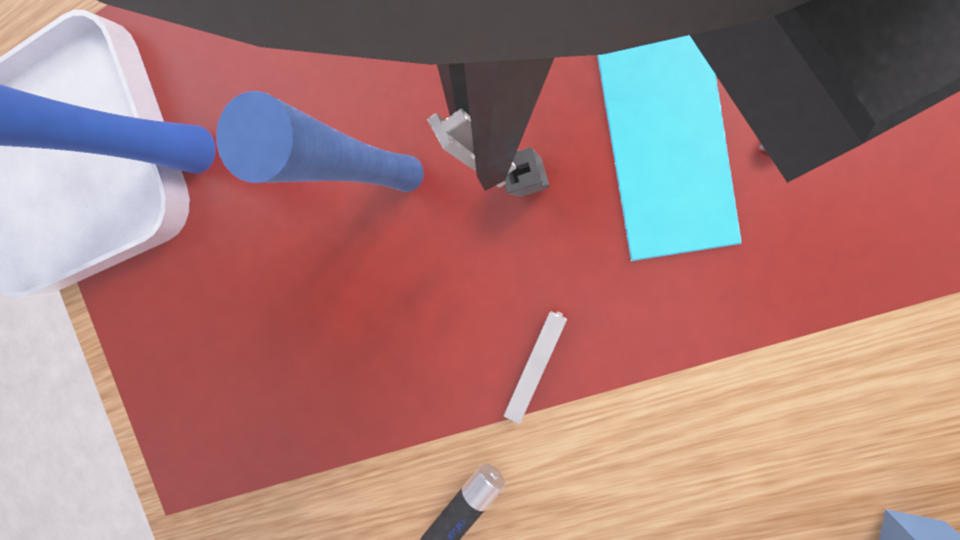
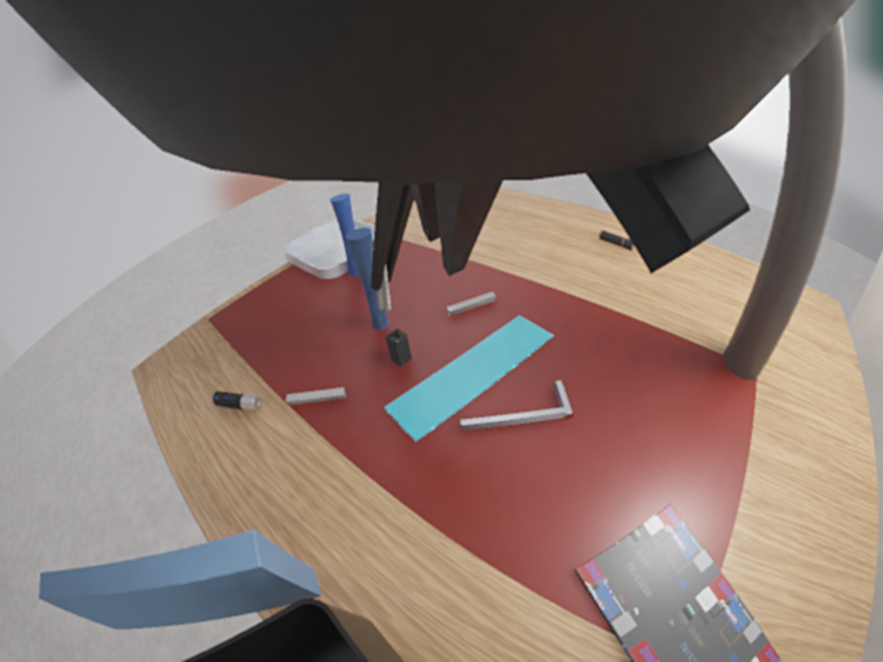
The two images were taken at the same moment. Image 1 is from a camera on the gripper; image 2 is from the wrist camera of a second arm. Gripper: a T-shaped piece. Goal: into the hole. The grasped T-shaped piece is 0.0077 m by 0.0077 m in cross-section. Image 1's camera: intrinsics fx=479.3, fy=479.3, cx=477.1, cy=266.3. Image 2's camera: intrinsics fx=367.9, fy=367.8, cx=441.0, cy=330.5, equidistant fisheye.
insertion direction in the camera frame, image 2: [0.09, 0.75, 0.65]
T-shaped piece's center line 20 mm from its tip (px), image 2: [383, 286]
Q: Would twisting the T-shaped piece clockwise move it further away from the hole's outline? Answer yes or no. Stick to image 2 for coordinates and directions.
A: No
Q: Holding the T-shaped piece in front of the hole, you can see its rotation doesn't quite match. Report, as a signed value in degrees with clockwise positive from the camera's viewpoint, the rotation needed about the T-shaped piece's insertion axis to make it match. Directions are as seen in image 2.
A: +14 degrees
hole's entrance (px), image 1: [518, 170]
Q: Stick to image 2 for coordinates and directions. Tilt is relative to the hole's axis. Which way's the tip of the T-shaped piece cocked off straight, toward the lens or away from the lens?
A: Toward
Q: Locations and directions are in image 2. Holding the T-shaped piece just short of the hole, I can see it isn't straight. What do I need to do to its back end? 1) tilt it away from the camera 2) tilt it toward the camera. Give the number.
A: 2
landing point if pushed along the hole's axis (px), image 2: [392, 336]
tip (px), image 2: [386, 308]
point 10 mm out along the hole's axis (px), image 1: [514, 167]
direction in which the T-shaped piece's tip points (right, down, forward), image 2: [0.02, 0.80, 0.60]
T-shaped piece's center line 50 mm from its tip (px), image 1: [452, 126]
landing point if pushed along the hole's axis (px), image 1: [519, 178]
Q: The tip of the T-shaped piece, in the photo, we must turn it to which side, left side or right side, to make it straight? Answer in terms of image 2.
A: right
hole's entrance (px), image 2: [395, 335]
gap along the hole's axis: 29 mm
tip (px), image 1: [504, 171]
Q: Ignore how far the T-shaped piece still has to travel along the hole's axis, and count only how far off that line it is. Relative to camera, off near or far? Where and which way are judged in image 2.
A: Near
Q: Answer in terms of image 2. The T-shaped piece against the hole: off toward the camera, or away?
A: toward the camera
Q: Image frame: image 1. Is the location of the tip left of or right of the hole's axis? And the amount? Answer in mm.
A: 0 mm
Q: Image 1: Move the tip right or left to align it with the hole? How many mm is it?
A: 0 mm
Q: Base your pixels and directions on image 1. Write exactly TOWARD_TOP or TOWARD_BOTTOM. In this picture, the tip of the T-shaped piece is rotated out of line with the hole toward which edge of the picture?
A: TOWARD_BOTTOM
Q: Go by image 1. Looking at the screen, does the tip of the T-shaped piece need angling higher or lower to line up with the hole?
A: Higher
